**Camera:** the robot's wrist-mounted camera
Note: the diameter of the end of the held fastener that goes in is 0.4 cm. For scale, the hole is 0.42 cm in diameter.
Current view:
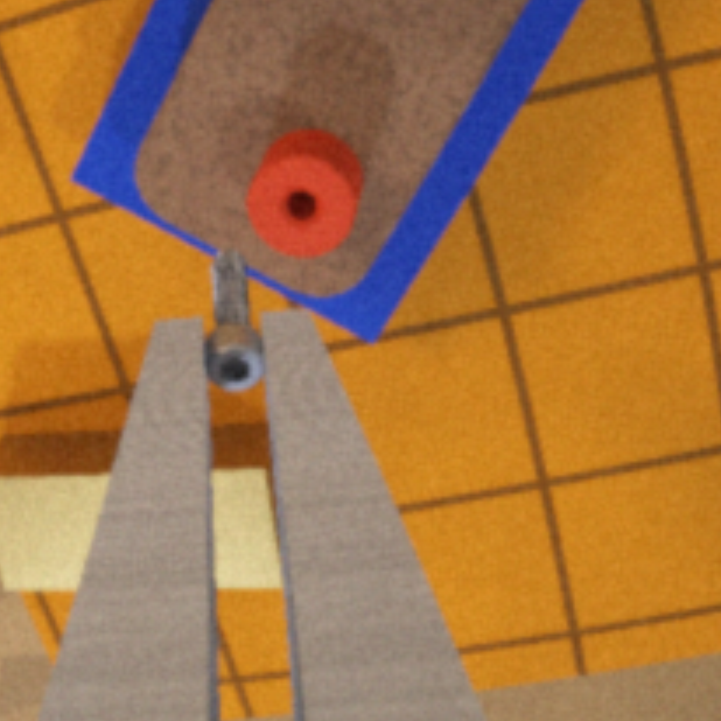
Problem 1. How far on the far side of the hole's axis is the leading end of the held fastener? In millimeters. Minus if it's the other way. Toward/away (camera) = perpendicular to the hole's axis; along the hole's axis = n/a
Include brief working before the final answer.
Tip at (229, 263), hole at (300, 207)
Gap along the axis ≈ 25.8 mm
Pushed straight in, it lands at (264, 186)
Its miss has a component of 5.0 px toward the camera
Scale that way ≈ 7.03 px/mm
Offset = 5.0 / 7.03 = 0.7 mm
So: -0.7
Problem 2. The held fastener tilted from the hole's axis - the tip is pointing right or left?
Left
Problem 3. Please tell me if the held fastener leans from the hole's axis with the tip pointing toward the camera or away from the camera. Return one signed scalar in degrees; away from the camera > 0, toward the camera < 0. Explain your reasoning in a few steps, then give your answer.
Tip at (229, 263)
10 mm back along its center line: (232, 316)
If it were straight, that would be at (212, 299)
The difference has a component of 9.6 px away from the camera
At about 8.23 px/mm, that's 9.6 / 8.23 = 1.2 mm
Its back end leans asin(1.2 / 10) = 7° that way, so its tip points toward the camera
So: -7
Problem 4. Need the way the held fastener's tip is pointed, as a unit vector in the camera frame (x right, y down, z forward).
[0.07, -0.61, 0.79]
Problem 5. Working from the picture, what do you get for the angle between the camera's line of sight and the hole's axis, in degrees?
22°
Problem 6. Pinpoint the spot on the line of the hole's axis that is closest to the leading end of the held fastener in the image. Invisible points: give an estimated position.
(270, 287)
